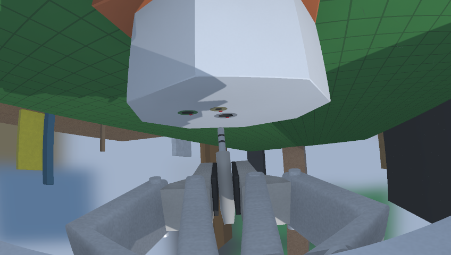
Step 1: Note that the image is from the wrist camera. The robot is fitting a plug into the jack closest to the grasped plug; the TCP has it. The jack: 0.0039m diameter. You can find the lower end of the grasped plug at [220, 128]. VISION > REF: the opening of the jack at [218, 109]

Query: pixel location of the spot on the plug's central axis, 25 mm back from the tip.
[224, 173]
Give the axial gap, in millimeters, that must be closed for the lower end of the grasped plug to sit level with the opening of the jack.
10.3 mm
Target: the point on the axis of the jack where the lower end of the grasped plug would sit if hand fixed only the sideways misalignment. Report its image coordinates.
[219, 127]
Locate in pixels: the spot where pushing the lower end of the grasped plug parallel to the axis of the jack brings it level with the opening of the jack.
[219, 109]
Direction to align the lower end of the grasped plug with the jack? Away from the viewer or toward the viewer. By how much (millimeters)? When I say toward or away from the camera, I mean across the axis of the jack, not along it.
Hard to tell from this view: probably between 7.0 mm toward and 3.0 mm away. A closer look or another angle would help.
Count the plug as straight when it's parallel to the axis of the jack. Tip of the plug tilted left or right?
Left
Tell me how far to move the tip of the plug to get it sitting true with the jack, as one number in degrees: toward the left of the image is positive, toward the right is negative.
-2°
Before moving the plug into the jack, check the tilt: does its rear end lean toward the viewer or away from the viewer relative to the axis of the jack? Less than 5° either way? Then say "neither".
toward
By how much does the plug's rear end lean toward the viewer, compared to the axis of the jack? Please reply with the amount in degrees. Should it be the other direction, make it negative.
14
